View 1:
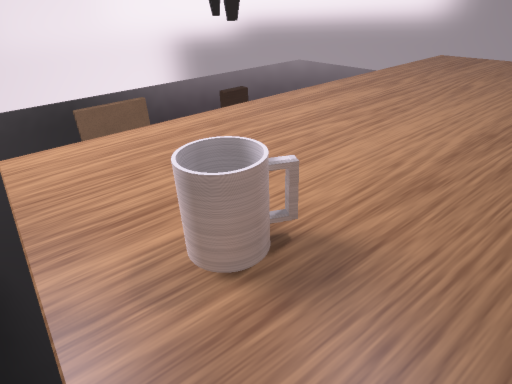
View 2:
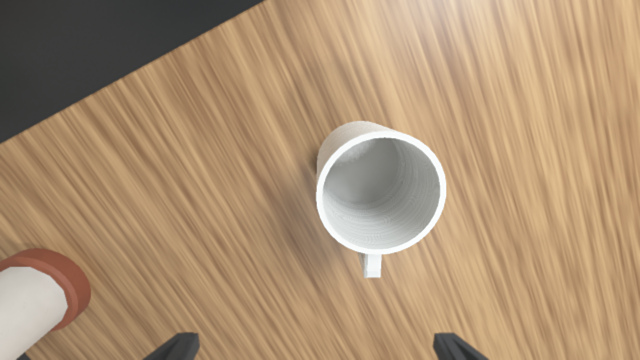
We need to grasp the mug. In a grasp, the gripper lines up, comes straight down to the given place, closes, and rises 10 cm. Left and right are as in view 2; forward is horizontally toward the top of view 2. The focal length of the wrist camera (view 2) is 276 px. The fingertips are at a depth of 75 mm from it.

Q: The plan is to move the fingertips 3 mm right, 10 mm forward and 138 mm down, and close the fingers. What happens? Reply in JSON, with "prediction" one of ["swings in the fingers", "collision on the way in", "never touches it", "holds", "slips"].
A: {"prediction": "holds"}

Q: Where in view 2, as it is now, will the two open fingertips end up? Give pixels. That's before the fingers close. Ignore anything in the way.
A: (279, 175) and (364, 175)

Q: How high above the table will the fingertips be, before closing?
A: 59 mm

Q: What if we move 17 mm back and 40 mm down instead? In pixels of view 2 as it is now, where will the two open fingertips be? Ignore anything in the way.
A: (243, 294) and (390, 294)

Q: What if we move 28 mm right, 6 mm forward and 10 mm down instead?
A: (305, 297) and (515, 297)

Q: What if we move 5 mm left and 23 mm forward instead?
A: (167, 262) and (421, 263)
